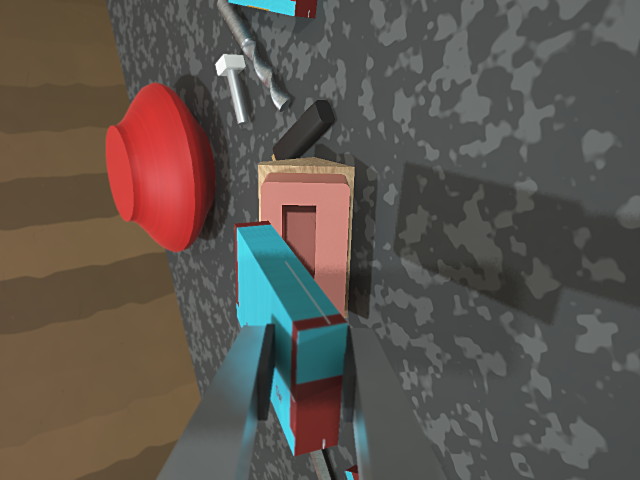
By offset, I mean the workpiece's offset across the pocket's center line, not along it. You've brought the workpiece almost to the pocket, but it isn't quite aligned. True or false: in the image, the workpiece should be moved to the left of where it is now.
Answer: False
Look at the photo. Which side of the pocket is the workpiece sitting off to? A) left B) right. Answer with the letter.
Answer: A
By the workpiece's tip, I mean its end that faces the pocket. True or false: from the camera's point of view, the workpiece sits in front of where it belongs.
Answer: True
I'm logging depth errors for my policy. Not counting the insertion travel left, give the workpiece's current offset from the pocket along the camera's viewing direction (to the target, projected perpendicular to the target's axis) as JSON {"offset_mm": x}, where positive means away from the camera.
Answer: {"offset_mm": -2.8}
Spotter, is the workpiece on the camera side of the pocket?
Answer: Yes
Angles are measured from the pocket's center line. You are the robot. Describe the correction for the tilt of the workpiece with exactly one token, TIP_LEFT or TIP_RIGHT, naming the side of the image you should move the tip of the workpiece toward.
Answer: TIP_RIGHT
